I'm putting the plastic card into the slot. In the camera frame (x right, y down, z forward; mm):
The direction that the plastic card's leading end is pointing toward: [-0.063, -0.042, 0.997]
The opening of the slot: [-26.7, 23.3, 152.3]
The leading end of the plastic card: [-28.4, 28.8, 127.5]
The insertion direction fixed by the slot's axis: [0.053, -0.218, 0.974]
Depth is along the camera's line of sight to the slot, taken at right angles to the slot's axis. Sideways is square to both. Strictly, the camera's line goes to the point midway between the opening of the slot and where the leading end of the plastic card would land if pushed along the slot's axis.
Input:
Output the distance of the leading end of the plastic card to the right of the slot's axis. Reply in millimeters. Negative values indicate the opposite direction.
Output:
0
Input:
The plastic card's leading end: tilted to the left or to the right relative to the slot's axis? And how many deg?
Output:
0°
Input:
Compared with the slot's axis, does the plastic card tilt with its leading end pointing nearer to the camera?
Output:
No
